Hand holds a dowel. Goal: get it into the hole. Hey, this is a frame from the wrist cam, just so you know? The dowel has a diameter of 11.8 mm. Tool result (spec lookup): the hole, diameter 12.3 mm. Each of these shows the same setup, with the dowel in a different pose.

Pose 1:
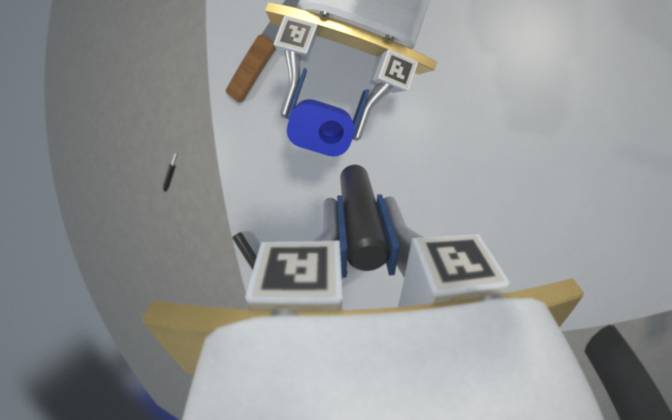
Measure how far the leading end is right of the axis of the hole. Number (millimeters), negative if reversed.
8
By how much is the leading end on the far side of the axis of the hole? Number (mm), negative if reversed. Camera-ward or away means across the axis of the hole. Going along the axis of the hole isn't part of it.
13
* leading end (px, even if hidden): (353, 176)
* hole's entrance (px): (331, 132)
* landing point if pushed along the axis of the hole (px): (349, 154)

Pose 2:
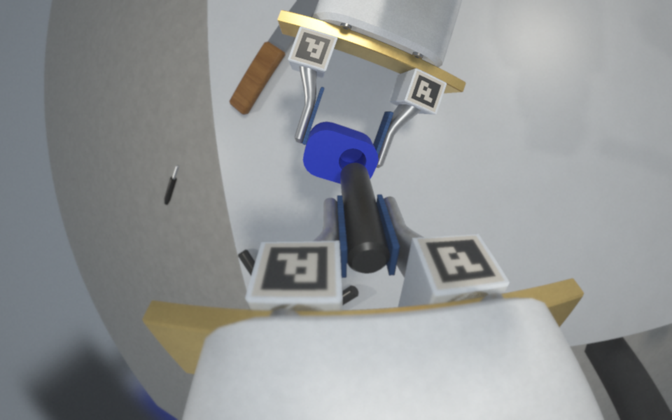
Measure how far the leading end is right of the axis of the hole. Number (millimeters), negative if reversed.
-1
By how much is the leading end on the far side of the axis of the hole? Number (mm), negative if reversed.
2
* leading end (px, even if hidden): (354, 174)
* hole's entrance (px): (352, 161)
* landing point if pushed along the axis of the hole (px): (352, 165)

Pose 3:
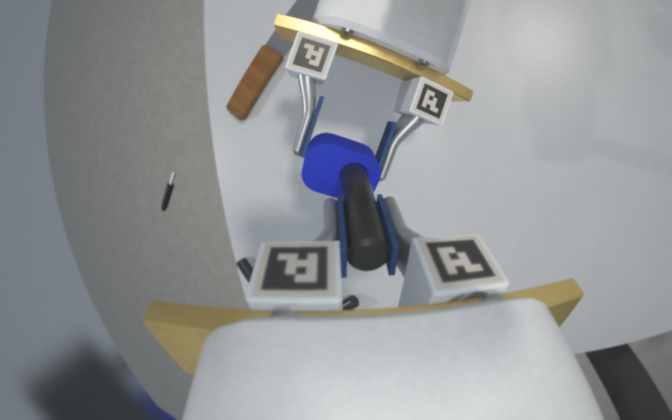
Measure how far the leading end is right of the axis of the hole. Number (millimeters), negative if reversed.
0
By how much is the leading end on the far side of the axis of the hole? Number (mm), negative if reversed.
0
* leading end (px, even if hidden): (353, 176)
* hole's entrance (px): (353, 176)
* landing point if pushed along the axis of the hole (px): (353, 176)

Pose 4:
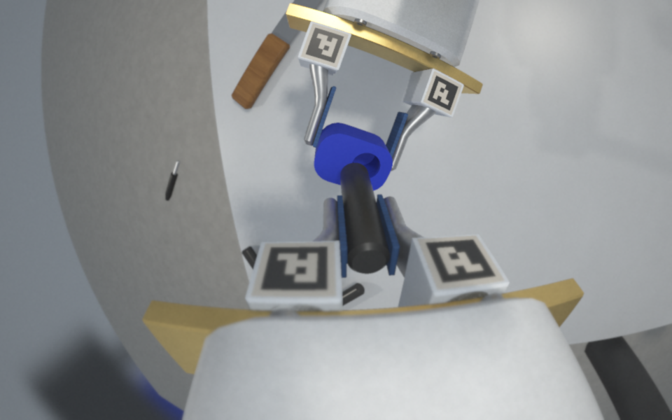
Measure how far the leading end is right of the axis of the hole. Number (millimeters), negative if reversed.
-6
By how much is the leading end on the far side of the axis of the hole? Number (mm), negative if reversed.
1
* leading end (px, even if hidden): (354, 174)
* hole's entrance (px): (366, 166)
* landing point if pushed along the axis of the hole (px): (353, 171)

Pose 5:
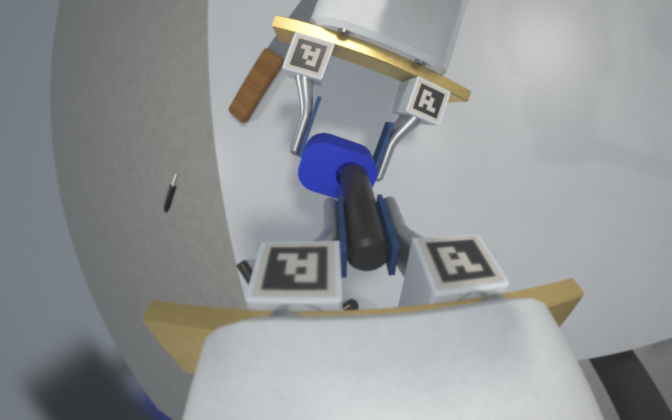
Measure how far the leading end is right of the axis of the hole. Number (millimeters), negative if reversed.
2
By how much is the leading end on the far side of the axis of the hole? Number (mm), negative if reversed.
0
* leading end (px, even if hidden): (353, 176)
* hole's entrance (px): (350, 175)
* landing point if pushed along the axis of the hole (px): (353, 176)

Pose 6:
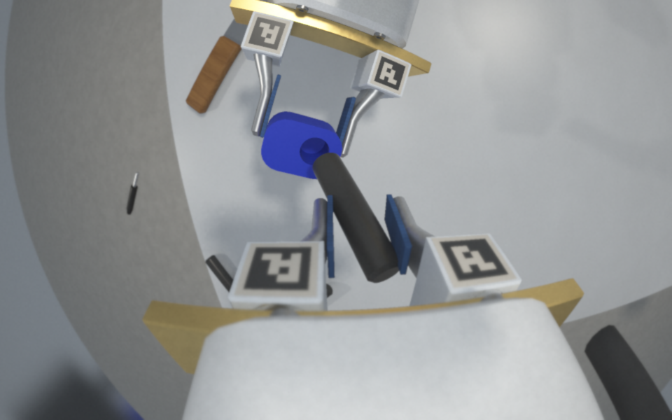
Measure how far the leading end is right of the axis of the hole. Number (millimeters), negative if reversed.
3
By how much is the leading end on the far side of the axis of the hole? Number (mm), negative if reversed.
3
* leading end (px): (325, 162)
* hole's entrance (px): (314, 151)
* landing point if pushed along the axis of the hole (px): (323, 155)

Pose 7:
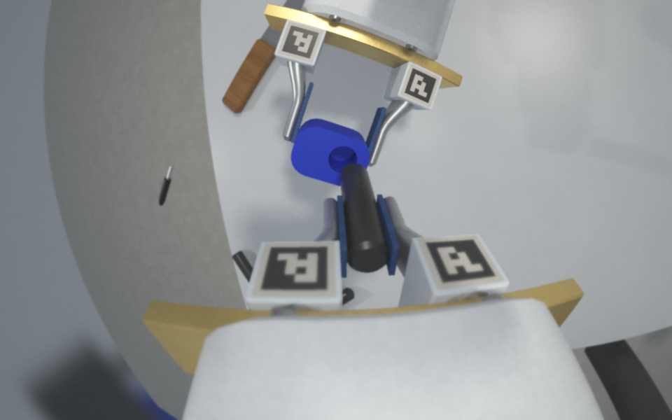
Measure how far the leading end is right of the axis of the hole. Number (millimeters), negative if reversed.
4
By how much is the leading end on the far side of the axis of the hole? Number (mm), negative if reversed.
6
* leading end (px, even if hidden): (353, 174)
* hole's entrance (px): (342, 159)
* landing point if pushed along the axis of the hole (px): (353, 171)

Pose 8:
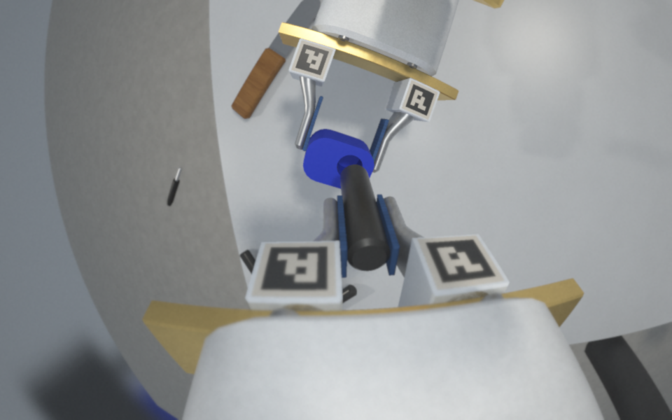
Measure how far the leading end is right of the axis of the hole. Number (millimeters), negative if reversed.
1
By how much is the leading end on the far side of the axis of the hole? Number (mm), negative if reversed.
-2
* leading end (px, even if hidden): (353, 176)
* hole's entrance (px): (349, 167)
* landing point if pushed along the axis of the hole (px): (351, 163)
